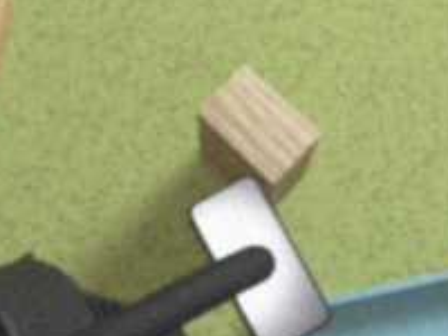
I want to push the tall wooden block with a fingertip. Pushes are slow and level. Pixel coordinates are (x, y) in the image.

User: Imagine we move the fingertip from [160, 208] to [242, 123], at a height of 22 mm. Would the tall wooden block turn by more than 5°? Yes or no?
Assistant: Yes
